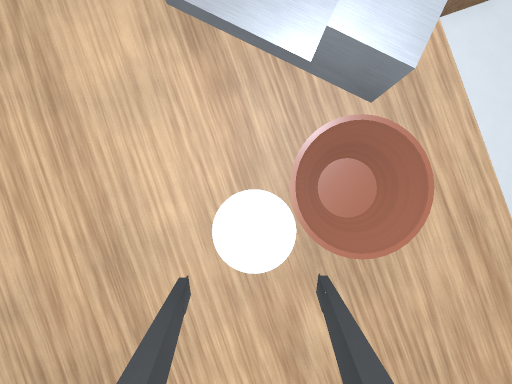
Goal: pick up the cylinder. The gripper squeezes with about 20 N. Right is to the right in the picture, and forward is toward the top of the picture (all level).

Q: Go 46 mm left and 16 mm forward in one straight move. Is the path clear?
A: No
